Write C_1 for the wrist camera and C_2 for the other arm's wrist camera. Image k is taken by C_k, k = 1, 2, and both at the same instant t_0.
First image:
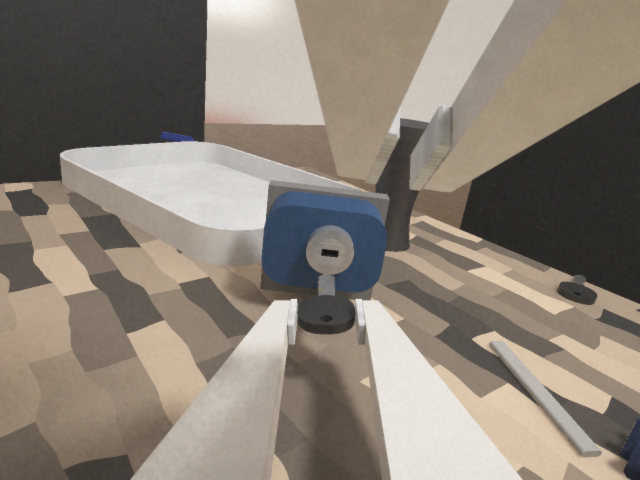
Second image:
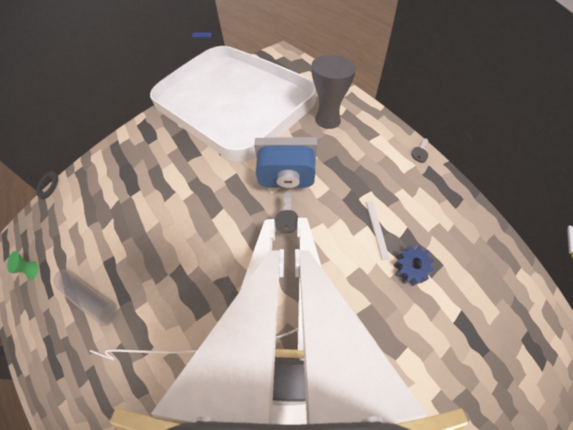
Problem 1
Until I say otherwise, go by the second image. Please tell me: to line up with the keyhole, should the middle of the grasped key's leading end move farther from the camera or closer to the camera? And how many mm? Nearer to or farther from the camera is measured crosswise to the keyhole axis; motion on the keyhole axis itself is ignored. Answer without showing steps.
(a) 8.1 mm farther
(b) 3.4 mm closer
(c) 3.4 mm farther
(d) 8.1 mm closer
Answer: d
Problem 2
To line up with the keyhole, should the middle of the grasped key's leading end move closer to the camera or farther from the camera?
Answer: Closer
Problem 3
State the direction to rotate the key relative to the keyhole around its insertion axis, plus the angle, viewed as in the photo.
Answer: clockwise, 7.3°
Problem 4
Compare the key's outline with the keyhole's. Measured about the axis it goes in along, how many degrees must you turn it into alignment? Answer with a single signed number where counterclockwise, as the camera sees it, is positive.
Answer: -7.3 degrees
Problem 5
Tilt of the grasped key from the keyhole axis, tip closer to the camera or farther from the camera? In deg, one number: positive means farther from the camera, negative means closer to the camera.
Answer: 0.0
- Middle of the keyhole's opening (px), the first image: (329, 253)
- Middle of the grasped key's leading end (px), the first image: (326, 276)
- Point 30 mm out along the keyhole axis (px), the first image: (330, 288)
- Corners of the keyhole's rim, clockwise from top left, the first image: (321, 248), (339, 250), (337, 257), (320, 255)
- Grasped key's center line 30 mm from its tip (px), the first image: (326, 317)
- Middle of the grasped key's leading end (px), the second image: (287, 191)
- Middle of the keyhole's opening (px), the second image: (288, 182)
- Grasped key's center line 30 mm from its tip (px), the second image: (286, 224)
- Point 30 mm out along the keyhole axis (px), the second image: (287, 214)
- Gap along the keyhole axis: 4.8 mm
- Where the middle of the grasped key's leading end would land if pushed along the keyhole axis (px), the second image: (287, 186)
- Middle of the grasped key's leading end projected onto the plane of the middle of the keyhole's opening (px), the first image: (326, 271)
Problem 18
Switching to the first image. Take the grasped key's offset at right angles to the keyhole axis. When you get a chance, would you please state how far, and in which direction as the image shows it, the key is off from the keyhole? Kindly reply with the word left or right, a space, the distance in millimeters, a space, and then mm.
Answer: left 1.6 mm
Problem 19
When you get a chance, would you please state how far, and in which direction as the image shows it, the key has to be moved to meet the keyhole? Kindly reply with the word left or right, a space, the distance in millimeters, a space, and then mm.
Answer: right 1.6 mm
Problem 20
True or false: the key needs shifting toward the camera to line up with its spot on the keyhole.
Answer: True
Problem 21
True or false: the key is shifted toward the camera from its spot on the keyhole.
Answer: False
